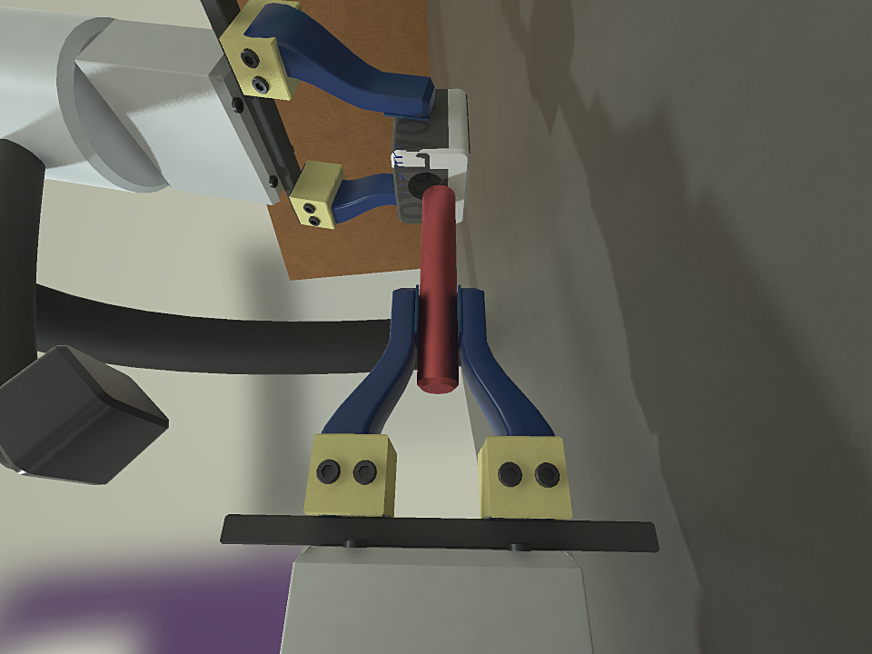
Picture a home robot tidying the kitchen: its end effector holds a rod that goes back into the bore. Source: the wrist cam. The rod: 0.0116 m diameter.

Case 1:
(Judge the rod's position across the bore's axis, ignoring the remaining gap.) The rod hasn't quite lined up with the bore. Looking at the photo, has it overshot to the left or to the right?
It has overshot to the right.
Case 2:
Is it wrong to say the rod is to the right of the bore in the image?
No
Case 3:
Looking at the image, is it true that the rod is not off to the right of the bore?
No
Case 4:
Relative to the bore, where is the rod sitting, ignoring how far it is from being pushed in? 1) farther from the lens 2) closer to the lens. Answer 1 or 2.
1
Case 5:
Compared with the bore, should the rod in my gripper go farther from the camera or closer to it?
It should go closer to the camera.
